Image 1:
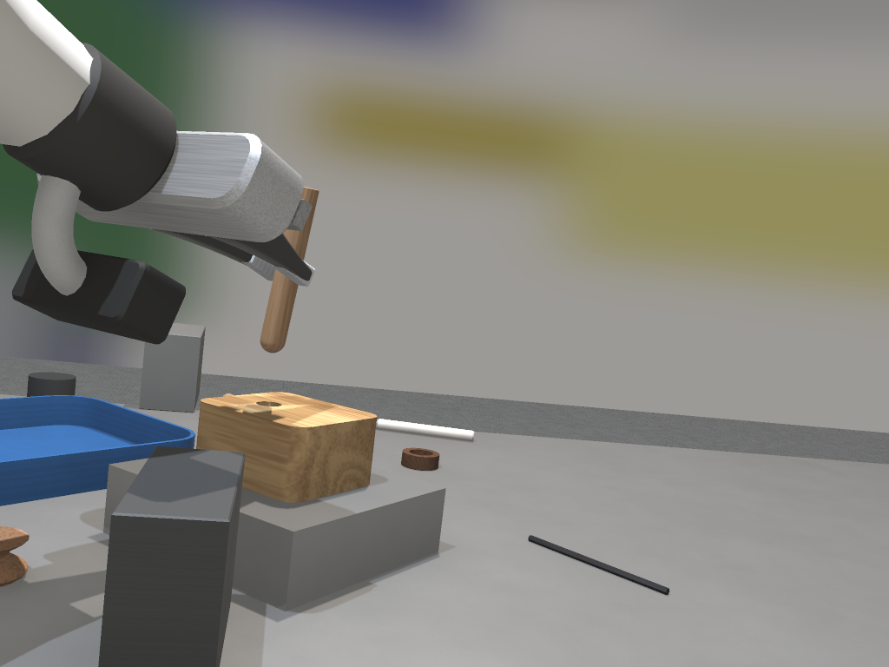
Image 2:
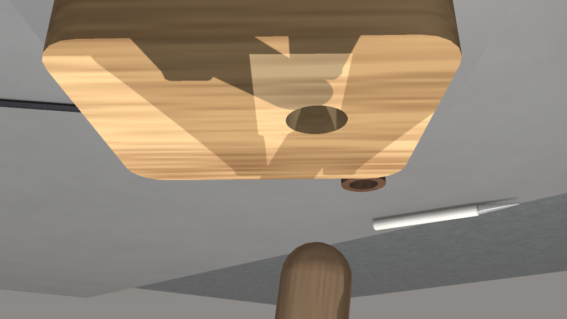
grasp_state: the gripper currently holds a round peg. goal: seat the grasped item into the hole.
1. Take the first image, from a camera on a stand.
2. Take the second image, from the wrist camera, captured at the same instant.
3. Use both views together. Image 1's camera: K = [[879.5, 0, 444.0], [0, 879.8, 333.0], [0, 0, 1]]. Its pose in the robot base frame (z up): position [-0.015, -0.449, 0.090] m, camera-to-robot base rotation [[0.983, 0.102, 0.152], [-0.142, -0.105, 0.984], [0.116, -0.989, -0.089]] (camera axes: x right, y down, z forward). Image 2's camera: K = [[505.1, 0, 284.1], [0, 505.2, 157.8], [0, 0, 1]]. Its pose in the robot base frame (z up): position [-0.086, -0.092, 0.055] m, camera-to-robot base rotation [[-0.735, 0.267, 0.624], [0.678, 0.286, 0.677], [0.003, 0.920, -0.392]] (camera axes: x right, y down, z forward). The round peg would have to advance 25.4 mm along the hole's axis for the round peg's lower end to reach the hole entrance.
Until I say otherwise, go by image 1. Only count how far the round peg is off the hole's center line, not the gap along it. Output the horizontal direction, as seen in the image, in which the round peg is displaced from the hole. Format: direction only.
left
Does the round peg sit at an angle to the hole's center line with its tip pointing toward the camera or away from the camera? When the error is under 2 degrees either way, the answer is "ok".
Away
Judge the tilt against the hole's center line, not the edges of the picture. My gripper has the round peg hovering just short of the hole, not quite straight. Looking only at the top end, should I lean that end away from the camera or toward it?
Away from the camera.
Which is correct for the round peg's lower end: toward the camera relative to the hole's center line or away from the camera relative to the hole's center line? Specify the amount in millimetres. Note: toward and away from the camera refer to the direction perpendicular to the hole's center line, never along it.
Toward, 2.3 mm
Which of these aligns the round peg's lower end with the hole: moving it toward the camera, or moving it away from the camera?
Away
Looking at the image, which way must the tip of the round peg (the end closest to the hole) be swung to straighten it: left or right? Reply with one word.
right
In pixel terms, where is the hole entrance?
[269, 403]
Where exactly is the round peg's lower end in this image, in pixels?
[270, 352]
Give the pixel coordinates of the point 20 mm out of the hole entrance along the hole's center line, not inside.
[273, 363]
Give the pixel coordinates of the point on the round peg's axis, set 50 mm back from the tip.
[292, 250]
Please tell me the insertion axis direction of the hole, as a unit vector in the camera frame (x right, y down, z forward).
[-0.12, 0.99, 0.09]
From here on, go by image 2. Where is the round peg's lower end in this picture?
[319, 243]
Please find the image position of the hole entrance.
[316, 120]
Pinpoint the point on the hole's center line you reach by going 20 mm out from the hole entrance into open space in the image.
[319, 218]
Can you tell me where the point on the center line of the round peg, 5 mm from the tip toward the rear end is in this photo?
[316, 272]
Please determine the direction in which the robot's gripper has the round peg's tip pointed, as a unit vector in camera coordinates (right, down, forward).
[0.13, -0.92, 0.36]
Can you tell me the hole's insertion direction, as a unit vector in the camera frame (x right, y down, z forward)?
[0.00, -0.92, 0.39]
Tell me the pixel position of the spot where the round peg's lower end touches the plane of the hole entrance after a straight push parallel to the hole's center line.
[315, 113]
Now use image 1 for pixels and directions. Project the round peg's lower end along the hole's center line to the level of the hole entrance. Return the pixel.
[265, 404]
